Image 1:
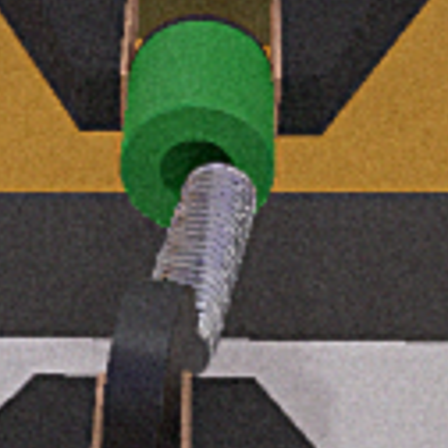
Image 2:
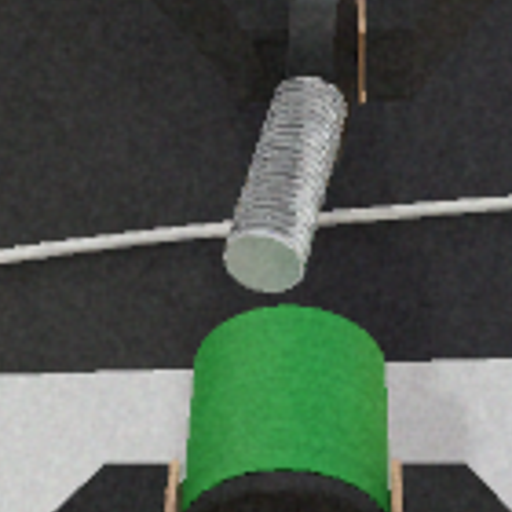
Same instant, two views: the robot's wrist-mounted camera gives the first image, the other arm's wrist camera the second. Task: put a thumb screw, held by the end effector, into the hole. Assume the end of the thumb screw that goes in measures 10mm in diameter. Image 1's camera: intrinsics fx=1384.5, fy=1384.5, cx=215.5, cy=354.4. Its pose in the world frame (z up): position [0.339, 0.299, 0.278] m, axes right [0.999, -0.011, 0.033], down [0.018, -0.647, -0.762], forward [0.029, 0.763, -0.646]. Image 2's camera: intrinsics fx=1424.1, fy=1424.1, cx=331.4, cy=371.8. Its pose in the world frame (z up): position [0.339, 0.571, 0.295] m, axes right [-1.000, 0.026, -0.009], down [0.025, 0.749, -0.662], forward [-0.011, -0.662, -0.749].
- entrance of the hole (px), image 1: (197, 172)
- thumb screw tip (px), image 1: (220, 194)
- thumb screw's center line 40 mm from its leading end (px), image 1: (155, 400)
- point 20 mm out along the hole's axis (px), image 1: (193, 259)
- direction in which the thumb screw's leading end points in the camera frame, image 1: [0.18, -0.65, 0.74]
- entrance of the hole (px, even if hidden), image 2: (290, 371)
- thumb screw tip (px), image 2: (262, 264)
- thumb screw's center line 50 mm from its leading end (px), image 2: (332, 26)
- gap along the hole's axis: 12.5 mm
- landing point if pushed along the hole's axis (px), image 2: (259, 340)
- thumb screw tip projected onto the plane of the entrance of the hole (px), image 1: (222, 141)
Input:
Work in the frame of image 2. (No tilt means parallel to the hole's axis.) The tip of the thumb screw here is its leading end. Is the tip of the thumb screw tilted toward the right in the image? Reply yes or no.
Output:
no
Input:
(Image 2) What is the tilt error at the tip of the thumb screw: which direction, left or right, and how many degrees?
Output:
Left, 10°
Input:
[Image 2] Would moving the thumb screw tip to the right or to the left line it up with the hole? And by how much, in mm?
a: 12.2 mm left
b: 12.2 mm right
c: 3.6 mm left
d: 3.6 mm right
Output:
d
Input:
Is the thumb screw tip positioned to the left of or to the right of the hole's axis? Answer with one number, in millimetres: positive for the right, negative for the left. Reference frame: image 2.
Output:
-3.6
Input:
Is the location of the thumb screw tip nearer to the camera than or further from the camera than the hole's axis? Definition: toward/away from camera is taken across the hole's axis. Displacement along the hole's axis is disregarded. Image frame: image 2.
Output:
nearer
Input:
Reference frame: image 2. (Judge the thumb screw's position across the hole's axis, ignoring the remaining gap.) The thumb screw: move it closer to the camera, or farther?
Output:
Farther
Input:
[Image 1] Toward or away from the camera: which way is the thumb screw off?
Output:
Toward the camera
